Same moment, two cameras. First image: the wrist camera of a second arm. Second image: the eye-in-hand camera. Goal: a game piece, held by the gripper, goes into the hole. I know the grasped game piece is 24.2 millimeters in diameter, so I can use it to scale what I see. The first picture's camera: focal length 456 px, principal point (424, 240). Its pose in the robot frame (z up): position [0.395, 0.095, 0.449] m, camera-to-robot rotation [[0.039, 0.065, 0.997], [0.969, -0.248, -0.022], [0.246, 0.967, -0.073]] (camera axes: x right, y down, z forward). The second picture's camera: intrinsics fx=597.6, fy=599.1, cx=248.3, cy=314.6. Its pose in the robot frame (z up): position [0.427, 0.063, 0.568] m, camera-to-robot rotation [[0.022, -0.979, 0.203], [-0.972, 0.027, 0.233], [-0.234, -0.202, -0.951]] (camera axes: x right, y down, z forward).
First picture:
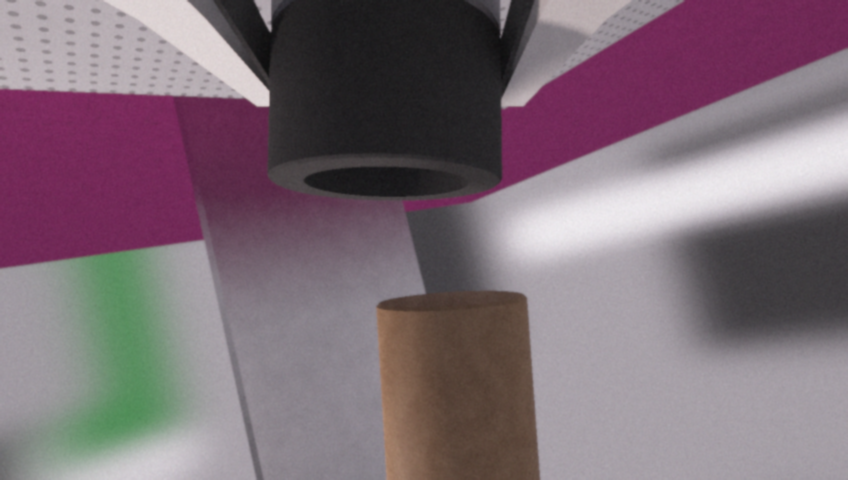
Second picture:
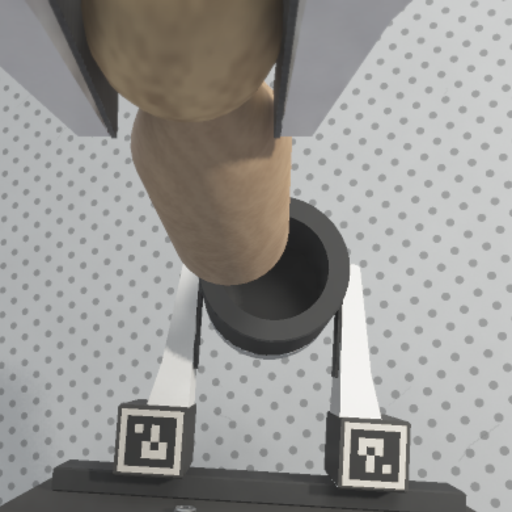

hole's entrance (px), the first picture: (387, 184)
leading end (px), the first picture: (450, 297)
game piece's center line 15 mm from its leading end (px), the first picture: (456, 391)
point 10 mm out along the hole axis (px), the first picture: (387, 246)
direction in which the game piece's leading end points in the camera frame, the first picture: [-0.06, -1.00, 0.03]
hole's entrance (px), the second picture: (274, 266)
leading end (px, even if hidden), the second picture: (230, 230)
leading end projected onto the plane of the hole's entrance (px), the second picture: (231, 256)
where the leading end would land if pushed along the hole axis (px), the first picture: (450, 186)
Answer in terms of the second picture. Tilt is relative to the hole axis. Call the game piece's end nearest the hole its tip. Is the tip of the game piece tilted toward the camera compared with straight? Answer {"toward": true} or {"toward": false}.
{"toward": true}
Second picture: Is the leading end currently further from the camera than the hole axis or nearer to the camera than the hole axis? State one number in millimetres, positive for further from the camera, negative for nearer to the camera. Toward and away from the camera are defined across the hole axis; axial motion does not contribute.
2
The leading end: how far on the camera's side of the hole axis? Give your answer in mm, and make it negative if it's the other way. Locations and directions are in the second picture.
-2
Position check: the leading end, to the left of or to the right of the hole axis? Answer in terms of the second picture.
left
